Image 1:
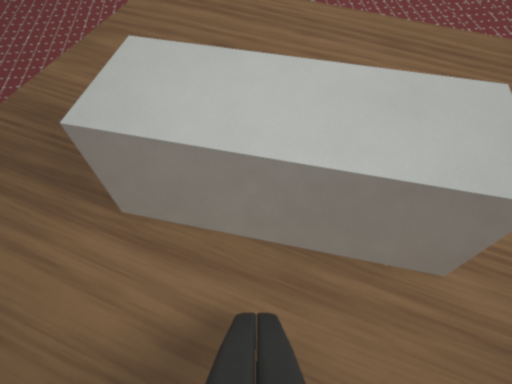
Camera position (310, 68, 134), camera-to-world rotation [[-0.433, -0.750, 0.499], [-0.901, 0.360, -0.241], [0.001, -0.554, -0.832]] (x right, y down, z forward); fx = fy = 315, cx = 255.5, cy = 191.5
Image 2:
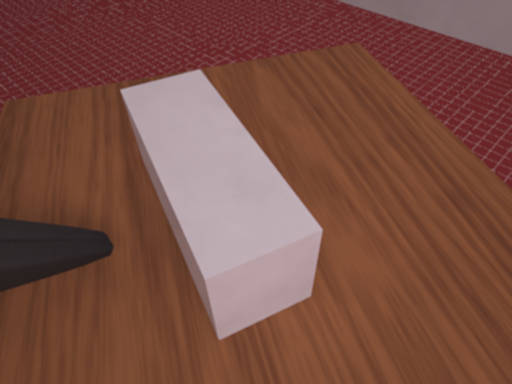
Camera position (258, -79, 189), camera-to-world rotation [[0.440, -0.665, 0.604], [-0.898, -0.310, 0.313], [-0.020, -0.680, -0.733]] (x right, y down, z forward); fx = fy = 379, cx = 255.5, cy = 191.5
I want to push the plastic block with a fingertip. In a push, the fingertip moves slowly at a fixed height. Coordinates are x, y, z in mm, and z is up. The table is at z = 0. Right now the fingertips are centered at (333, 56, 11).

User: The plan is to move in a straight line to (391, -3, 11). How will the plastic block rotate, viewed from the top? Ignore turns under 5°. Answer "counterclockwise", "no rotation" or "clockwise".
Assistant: counterclockwise

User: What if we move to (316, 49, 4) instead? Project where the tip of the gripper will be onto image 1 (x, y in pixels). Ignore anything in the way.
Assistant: (292, 355)

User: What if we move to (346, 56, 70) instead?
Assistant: (232, 209)
